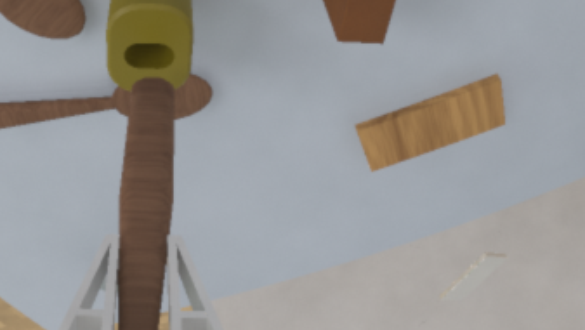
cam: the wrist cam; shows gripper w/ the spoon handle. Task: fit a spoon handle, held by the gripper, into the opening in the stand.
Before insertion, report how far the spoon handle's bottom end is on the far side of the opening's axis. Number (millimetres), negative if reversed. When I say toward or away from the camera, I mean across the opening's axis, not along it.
+3.3
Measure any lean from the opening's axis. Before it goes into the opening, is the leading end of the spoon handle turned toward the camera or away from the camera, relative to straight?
away
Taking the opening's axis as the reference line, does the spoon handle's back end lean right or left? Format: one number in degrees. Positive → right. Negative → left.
-1
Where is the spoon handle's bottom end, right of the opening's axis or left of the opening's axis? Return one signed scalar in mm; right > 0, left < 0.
+1.5
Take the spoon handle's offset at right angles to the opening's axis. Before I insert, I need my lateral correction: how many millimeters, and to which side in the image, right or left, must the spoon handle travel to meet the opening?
1.5 mm, left
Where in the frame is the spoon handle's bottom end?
(153, 83)
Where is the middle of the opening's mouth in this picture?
(149, 56)
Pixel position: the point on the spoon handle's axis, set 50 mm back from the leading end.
(146, 190)
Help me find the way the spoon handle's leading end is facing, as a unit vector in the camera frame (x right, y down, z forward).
[0.03, -0.55, 0.83]
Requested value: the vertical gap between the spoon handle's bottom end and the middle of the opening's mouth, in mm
9.3 mm
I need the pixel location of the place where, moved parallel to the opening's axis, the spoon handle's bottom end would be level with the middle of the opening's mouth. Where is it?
(153, 64)
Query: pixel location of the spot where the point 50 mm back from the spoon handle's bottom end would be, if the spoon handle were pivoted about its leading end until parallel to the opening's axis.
(150, 213)
